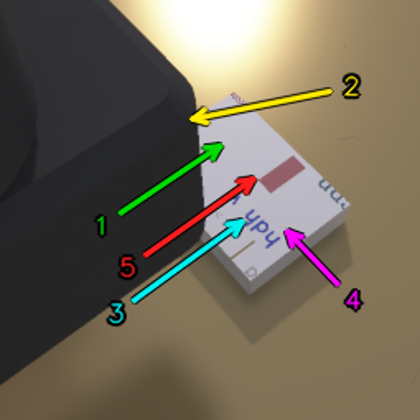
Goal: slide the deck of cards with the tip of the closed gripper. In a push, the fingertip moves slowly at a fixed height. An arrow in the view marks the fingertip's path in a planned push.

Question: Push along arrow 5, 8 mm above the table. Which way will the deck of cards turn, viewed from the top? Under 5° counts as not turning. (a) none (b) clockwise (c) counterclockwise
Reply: a
